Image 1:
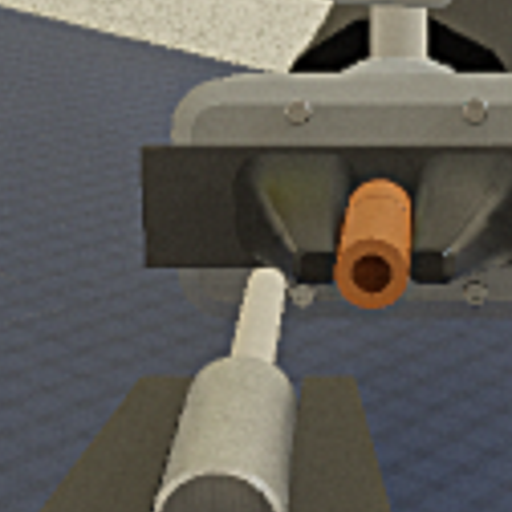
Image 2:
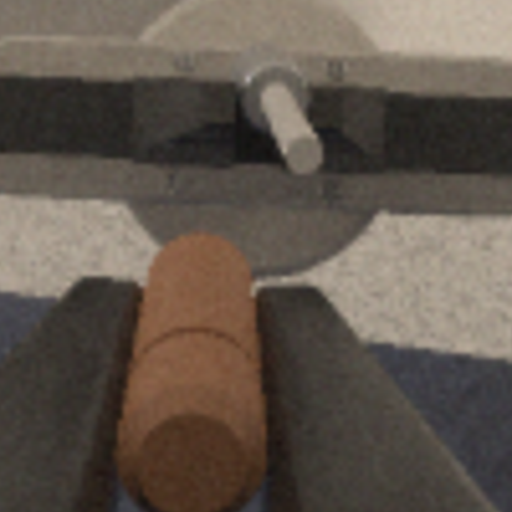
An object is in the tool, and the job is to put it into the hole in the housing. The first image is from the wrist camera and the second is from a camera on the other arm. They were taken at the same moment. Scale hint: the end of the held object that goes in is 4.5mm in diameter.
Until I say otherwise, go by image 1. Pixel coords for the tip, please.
(266, 285)

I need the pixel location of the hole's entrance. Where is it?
(371, 273)

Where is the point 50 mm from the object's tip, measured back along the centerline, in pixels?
(234, 446)

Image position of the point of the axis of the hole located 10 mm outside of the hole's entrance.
(369, 294)

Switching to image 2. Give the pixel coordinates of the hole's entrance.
(199, 285)

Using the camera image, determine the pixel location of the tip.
(304, 154)

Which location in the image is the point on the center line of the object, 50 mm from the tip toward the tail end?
(270, 88)

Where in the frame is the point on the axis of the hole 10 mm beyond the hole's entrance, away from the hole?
(200, 254)

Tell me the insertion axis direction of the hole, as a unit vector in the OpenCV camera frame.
[0.03, 0.10, -0.99]

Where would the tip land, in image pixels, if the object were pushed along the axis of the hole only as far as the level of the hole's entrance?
(324, 220)

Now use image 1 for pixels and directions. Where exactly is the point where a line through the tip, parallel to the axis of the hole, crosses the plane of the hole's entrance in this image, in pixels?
(287, 226)

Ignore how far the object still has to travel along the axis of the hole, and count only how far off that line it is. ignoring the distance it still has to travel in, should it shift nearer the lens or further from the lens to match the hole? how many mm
further from the lens, 4 mm

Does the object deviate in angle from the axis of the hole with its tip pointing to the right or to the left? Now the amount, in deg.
left, 2°

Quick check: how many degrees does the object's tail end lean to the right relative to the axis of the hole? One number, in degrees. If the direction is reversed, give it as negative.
2

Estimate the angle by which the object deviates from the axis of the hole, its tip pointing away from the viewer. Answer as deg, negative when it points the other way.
0

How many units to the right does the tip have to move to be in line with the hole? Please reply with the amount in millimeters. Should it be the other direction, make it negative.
13

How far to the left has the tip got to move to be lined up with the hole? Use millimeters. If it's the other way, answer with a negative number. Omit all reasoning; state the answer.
-13
